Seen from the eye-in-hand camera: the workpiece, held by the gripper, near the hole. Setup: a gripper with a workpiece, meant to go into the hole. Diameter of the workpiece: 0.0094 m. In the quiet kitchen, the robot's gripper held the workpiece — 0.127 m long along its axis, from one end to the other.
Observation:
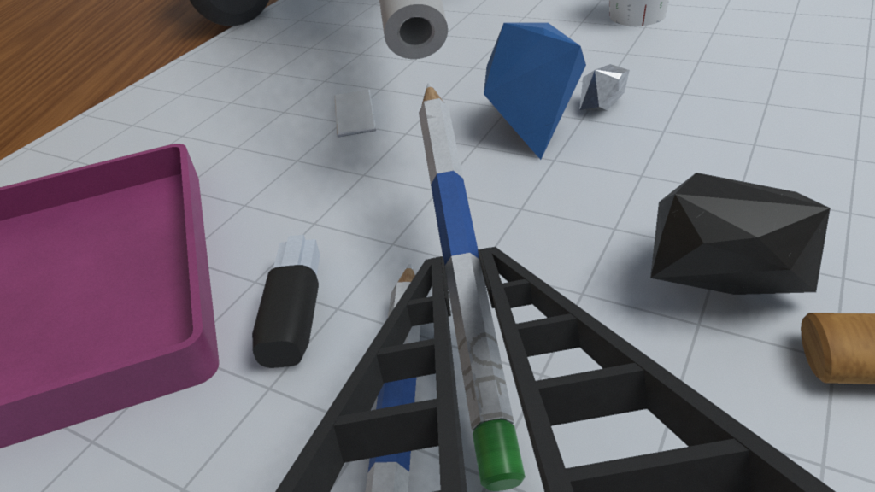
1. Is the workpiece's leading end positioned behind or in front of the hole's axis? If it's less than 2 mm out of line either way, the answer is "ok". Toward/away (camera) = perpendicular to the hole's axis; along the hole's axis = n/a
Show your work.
Leading end at (428, 84), hole at (416, 32)
Gap along the axis ≈ 9.2 mm
Pushed straight in, it lands at (425, 65)
Its miss has a component of 34.1 px away from the viewer
Scale that way ≈ 2.58 px/mm
Offset = 34.1 / 2.58 = 13.2 mm
=> Behind

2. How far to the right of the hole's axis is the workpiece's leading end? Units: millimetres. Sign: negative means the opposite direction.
0.9

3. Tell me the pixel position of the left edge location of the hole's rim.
(400, 35)

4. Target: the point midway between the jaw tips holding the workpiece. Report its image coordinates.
(461, 260)

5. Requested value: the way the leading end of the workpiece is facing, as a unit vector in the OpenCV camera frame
[-0.13, -0.80, 0.59]

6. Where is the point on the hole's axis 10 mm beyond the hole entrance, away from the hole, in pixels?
(419, 52)

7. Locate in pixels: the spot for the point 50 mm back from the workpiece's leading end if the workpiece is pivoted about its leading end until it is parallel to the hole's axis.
(450, 202)
